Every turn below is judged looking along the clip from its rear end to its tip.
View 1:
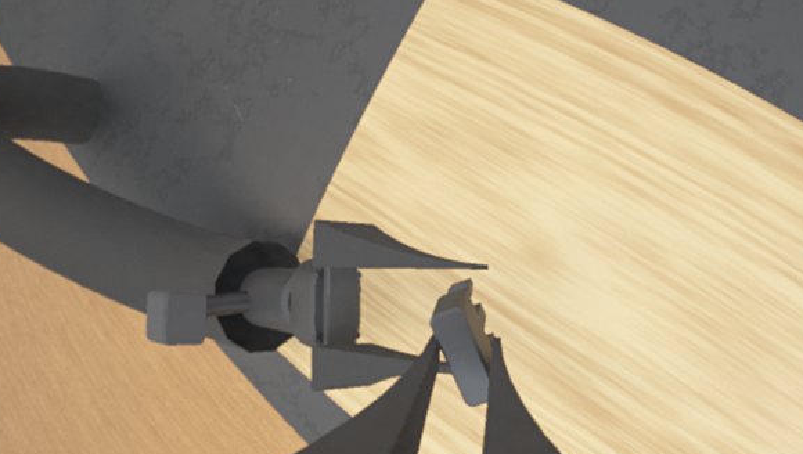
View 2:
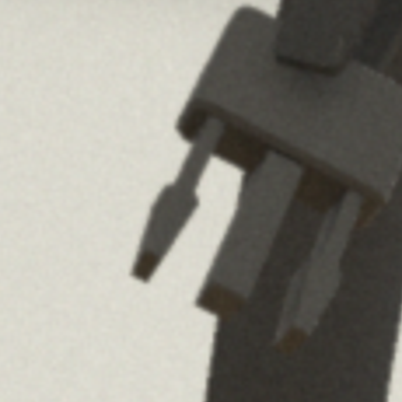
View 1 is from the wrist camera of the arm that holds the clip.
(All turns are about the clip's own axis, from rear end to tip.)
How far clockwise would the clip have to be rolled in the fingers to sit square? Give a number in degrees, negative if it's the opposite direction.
+23.6

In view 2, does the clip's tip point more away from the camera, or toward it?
toward

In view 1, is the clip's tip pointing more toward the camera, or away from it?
away

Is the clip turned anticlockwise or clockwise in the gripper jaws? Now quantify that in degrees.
23.6° anticlockwise
